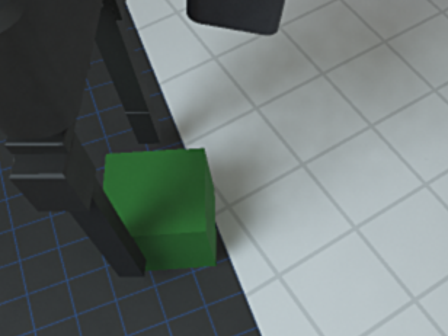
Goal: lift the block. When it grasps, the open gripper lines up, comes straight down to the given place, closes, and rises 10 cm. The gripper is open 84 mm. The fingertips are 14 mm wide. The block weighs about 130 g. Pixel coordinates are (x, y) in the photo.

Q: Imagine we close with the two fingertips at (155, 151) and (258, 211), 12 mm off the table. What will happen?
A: It slips out as the fingers close.
